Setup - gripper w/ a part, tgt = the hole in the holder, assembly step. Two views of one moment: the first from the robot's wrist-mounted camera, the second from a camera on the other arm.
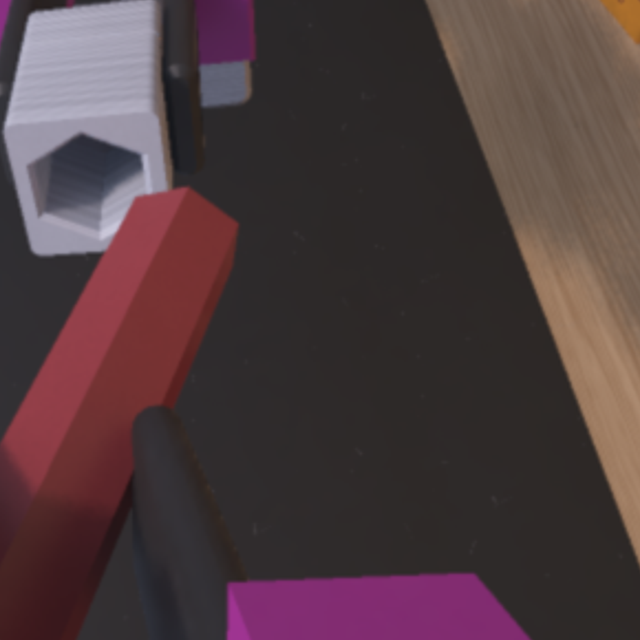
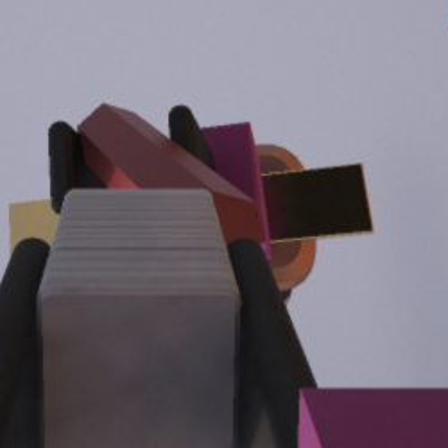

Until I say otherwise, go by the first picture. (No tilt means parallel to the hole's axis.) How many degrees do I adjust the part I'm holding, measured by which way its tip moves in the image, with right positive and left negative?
-19°
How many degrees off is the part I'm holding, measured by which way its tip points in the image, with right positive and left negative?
19°
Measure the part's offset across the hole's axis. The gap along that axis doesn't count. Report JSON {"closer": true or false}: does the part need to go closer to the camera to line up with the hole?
{"closer": false}
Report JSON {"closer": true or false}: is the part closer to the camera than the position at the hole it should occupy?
{"closer": true}
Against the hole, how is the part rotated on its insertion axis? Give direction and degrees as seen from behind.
Clockwise 9°
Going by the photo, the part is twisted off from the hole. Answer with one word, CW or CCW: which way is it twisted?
CW
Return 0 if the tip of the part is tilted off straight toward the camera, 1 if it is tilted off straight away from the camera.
0
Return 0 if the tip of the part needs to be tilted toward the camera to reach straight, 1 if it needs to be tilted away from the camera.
1
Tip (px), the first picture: (184, 231)
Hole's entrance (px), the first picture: (91, 188)
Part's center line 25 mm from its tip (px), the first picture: (120, 363)
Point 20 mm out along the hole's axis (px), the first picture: (82, 277)
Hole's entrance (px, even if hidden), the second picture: (138, 267)
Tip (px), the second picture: (219, 237)
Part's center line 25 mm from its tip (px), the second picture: (166, 188)
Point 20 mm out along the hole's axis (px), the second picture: (138, 221)
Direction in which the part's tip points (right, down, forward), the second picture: [0.33, 0.18, -0.93]
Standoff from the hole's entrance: 11.2 mm
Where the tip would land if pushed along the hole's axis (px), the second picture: (227, 264)
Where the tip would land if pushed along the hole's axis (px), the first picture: (183, 183)
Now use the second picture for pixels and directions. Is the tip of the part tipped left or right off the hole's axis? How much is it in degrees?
Right, 19 deg
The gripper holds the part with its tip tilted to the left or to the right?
The tip is tilted to the right.
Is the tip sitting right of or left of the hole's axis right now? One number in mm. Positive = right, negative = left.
13.7
